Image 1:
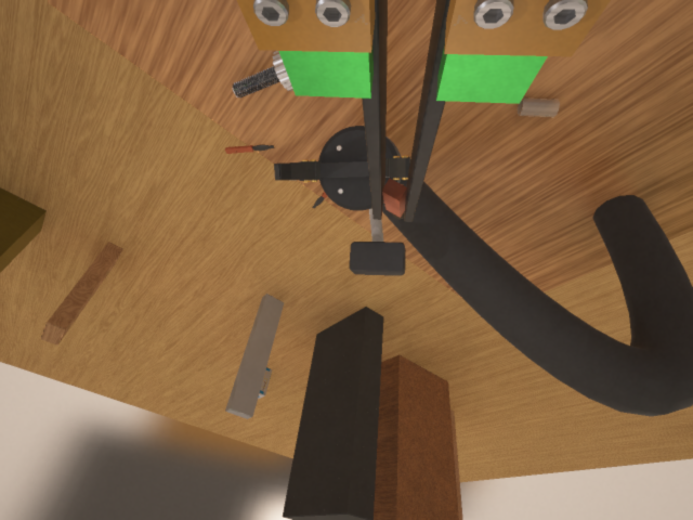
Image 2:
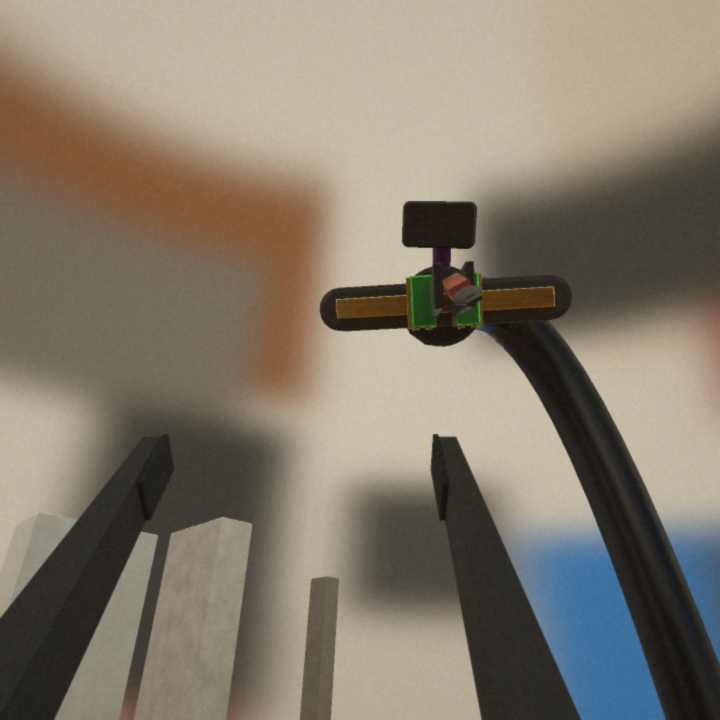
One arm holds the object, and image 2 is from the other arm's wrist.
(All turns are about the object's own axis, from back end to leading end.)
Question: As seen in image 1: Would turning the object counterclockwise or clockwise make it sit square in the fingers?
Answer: counterclockwise

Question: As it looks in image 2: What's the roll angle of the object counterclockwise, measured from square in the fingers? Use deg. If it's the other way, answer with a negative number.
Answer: +26

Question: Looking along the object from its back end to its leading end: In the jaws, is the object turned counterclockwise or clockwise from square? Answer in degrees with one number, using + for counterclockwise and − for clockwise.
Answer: -26

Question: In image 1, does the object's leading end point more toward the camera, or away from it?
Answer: away
